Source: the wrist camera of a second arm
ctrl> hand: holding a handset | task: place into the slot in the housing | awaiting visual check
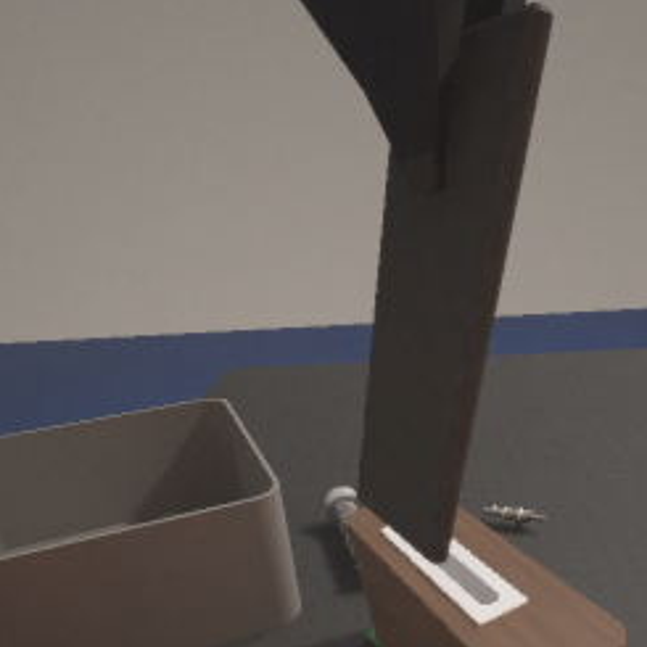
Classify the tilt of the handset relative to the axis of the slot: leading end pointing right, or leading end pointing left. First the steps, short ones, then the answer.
Leading end at [397, 528]
50 mm back along its center line: [417, 380]
If it were straight, that would be at [370, 390]
The difference has a component of 47.8 px right
At about 3.31 px/mm, that's 47.8 / 3.31 = 14.4 mm
Its tail end leans asin(14.4 / 50) = 17° that way, so its leading end points left
=> Left
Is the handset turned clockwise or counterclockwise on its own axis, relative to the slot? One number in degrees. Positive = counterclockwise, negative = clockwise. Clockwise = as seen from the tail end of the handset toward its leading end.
0
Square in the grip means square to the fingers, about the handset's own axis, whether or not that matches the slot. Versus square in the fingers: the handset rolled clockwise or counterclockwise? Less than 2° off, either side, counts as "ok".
Clockwise
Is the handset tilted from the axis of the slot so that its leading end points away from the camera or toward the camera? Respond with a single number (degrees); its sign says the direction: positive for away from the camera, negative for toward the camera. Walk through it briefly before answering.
If it were straight, the handset would be seen about 56° from end-on
It's seen about 66° from end-on
Its tail end leans 66 - 56 = 10° away from the camera, so its leading end points toward the camera
=> -10
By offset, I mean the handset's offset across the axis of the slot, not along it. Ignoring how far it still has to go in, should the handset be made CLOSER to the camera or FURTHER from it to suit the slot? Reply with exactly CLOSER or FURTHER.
CLOSER
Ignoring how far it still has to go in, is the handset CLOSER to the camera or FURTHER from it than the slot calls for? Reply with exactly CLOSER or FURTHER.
FURTHER
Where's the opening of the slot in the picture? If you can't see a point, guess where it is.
[445, 560]
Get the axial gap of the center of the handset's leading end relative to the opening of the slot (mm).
14.4 mm
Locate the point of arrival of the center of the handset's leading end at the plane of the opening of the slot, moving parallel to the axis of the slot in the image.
[403, 560]
